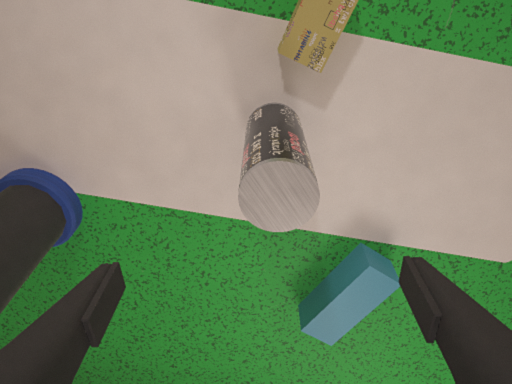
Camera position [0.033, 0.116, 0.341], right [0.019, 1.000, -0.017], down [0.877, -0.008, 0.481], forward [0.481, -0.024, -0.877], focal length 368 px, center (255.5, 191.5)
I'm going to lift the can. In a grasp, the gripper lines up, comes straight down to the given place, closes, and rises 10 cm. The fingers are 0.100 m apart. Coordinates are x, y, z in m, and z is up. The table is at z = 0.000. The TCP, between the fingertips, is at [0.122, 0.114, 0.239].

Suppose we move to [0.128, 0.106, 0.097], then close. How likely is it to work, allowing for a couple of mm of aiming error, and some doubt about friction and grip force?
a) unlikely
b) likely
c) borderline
a
